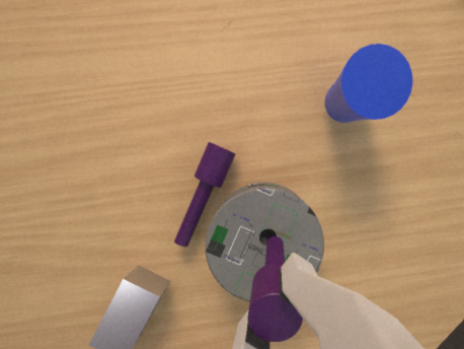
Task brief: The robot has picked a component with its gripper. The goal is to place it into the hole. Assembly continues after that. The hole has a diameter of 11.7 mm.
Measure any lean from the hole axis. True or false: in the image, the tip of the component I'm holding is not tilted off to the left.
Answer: True
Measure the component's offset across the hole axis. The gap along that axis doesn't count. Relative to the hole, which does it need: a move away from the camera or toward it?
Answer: toward
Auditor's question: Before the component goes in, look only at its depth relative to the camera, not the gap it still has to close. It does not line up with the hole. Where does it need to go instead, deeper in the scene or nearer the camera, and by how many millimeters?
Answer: Nearer the camera, 3.9 mm
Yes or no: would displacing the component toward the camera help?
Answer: Yes
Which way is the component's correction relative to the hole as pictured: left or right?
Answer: Left
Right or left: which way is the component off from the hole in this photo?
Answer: It's off to the right.
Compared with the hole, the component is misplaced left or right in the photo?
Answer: Right
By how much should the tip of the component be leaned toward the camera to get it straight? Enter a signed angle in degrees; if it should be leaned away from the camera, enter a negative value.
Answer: -4.5°
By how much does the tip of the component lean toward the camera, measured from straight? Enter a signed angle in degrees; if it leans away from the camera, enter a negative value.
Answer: 4.5°
